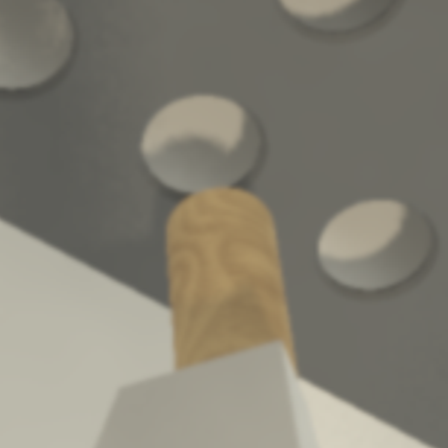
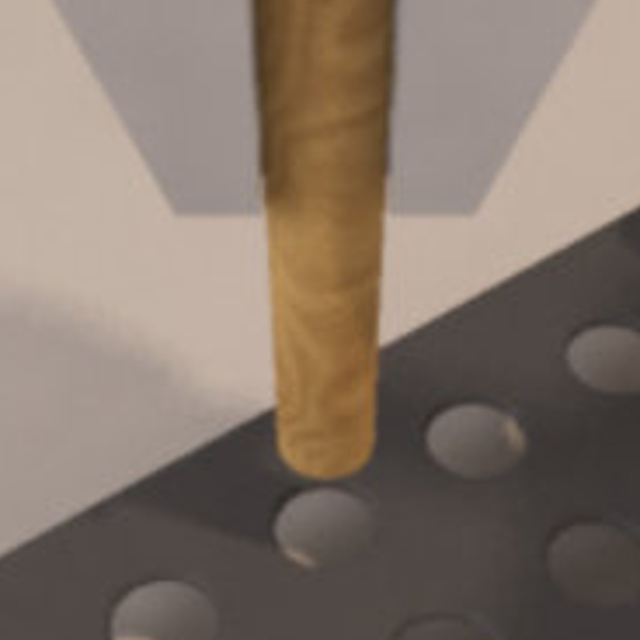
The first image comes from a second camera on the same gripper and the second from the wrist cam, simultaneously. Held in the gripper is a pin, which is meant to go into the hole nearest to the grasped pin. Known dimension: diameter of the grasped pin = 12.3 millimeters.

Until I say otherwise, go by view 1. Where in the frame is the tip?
(220, 232)

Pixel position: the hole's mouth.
(201, 150)

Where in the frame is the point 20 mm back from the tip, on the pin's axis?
(231, 340)

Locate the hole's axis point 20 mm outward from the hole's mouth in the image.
(211, 242)

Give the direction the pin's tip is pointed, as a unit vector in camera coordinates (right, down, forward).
[-0.02, -0.58, 0.81]

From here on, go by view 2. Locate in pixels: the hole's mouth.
(325, 522)

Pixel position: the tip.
(325, 440)

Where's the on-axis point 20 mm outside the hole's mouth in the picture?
(325, 427)

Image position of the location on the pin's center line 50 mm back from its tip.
(325, 68)

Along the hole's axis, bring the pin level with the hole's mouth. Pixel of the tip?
(325, 529)

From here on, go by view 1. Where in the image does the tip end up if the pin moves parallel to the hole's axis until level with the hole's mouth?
(210, 148)
